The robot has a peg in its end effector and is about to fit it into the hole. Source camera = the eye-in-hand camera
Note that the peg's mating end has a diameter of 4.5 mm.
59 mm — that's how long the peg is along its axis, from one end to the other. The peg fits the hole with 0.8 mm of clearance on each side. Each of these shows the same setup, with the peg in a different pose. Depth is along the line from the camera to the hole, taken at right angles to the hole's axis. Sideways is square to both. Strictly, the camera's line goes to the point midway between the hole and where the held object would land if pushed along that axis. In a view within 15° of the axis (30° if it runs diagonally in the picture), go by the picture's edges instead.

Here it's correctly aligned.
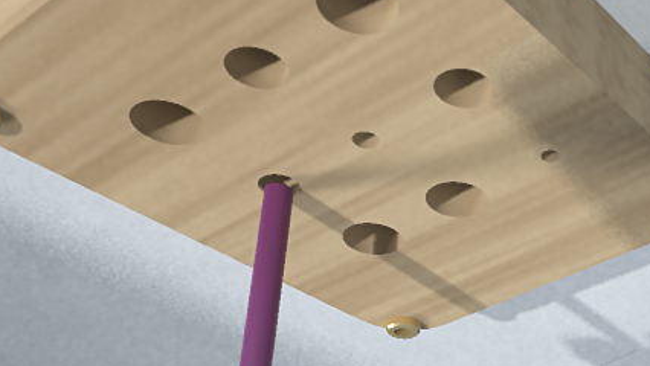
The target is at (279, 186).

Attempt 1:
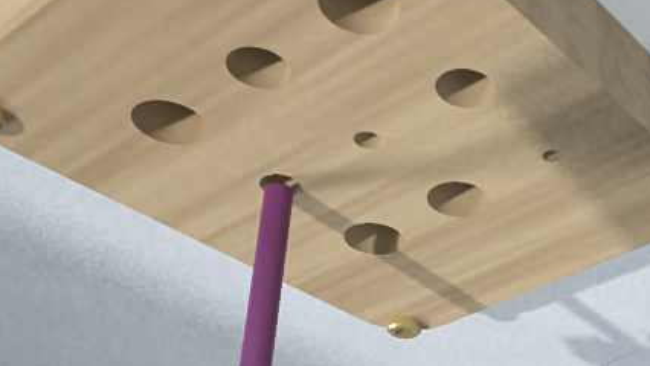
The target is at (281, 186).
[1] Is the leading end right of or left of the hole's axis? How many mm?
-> 0 mm
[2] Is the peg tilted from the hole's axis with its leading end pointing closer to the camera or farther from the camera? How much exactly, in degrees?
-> 0°

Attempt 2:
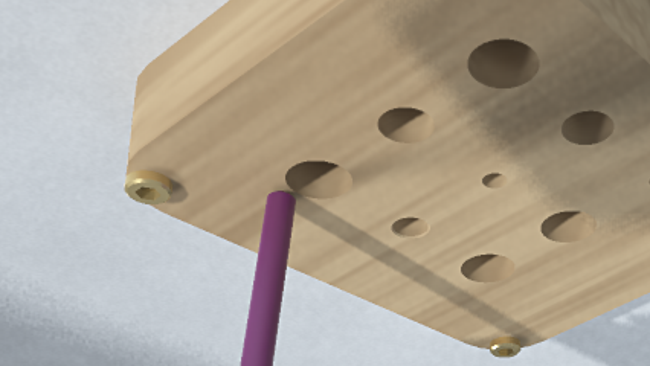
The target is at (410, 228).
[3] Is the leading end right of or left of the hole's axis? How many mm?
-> 21 mm left
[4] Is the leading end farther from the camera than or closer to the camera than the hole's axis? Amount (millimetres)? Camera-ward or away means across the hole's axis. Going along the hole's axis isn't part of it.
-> 9 mm closer
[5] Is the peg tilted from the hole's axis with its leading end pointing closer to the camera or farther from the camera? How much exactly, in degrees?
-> 2° farther

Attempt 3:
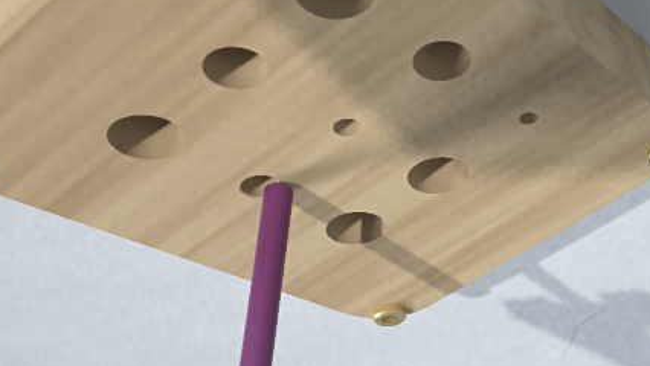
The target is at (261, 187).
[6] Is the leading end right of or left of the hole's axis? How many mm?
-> 3 mm right

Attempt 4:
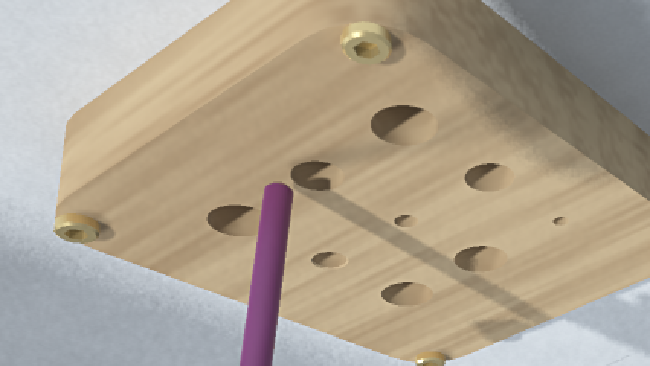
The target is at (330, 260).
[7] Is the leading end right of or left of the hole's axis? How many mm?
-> 8 mm left
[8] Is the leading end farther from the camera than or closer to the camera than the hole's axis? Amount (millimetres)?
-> 28 mm closer
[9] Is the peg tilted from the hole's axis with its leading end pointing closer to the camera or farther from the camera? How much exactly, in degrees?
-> 1° farther

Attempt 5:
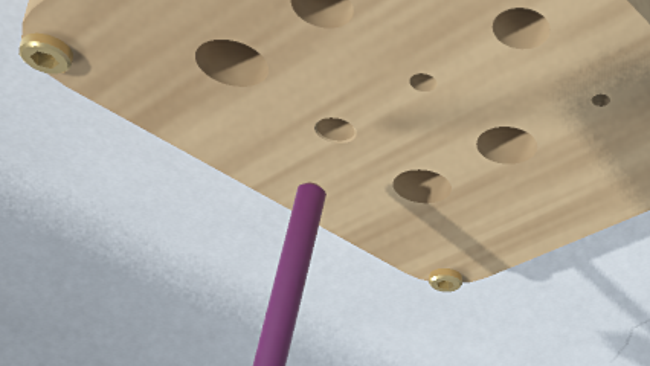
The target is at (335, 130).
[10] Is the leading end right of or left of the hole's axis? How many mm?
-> 2 mm left
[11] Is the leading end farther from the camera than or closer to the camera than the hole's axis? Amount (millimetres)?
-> 2 mm farther
